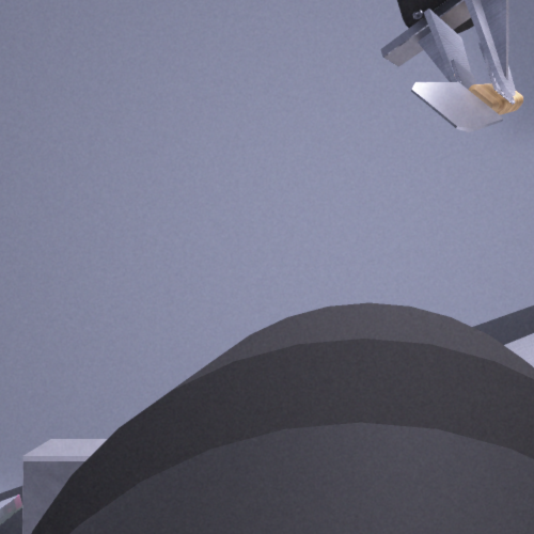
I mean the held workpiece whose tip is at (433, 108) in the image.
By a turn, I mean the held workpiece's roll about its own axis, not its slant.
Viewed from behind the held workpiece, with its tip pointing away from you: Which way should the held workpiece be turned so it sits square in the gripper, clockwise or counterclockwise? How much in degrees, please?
Counterclockwise, 25.8°
